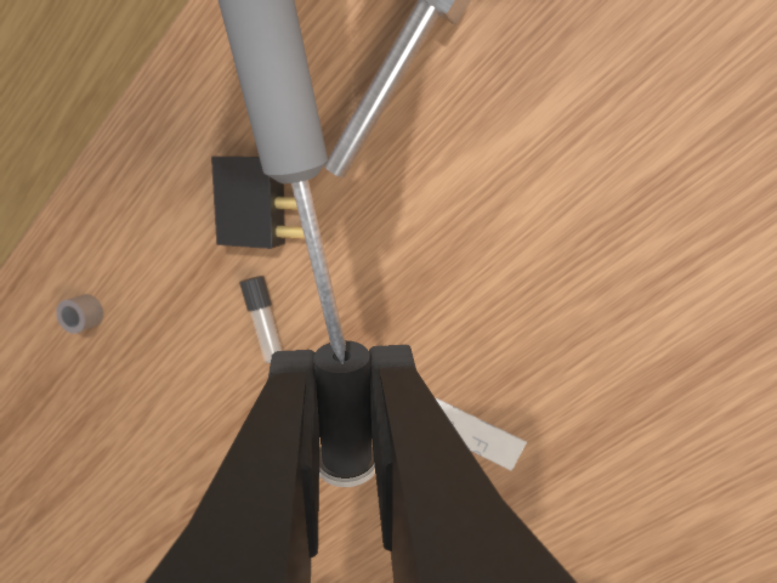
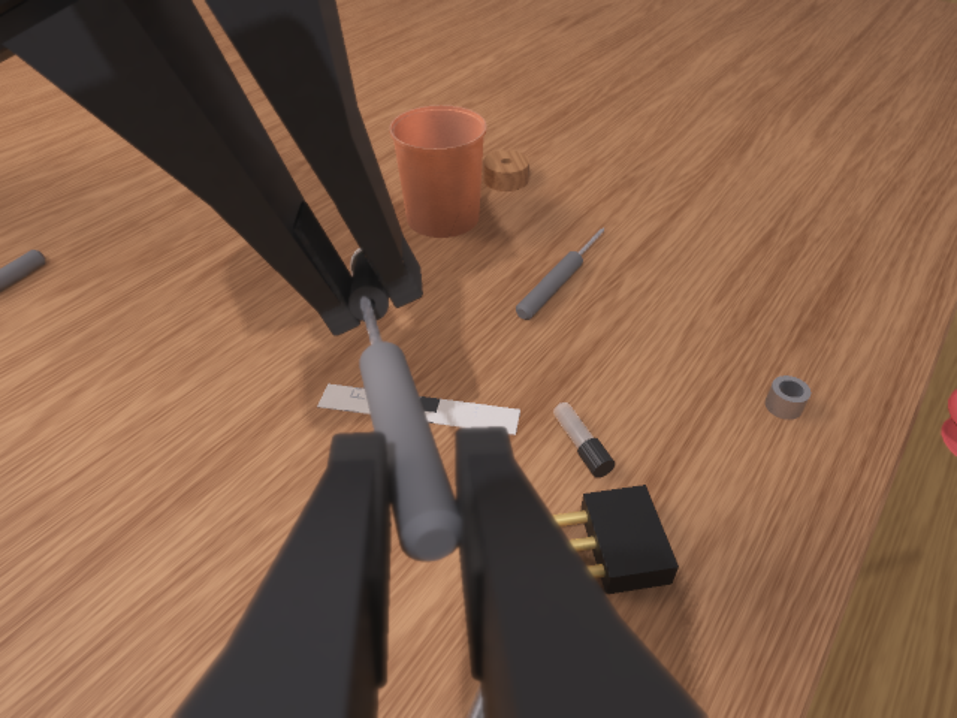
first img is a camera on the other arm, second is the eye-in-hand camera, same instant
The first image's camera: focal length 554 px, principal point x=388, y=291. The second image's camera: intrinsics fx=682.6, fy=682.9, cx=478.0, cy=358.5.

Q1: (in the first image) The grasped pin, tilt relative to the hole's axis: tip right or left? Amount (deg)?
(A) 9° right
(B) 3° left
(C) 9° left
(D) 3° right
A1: A

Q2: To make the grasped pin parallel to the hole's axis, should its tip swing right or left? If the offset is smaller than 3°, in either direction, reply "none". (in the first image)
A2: left

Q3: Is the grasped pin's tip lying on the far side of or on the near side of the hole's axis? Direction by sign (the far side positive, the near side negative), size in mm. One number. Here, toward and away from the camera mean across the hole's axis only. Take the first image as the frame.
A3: -2.8

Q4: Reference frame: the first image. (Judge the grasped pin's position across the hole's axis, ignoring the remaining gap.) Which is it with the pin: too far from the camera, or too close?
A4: Too close to the camera, 2.8 mm.

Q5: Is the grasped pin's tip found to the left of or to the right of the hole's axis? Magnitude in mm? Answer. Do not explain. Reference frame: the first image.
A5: 0.1 mm right

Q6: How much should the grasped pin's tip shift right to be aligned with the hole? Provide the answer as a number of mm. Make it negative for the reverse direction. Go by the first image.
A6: -0.1

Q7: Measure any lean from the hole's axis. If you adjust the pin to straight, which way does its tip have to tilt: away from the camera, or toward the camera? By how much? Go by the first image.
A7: Away from the camera, 3 degrees

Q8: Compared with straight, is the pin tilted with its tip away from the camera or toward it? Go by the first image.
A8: It's tilted with its tip toward the camera.

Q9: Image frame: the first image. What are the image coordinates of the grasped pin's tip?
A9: x=342, y=363

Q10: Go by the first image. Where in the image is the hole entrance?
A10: x=341, y=355

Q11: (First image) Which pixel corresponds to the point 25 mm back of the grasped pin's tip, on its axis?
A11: x=314, y=243

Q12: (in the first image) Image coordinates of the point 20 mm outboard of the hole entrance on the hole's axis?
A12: x=337, y=264

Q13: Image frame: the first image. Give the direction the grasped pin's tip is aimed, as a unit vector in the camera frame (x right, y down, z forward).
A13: [0.16, 0.88, 0.45]

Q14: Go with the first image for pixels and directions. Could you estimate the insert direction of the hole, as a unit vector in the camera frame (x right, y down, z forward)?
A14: [0.00, 0.87, 0.49]

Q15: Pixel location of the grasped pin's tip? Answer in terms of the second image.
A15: x=363, y=296

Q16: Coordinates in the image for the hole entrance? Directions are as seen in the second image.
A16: x=368, y=304

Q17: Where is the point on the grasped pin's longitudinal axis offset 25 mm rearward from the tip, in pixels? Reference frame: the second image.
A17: x=374, y=336

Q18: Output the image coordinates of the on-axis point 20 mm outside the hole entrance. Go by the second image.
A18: x=365, y=337

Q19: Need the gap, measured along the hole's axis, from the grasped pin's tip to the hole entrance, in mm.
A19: 0.2

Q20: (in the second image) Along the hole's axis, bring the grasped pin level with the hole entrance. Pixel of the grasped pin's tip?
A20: x=363, y=296

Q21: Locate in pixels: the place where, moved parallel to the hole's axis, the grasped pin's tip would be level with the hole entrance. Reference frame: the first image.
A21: x=342, y=364

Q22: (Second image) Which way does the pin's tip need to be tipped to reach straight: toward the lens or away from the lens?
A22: Toward the lens, by 2°.
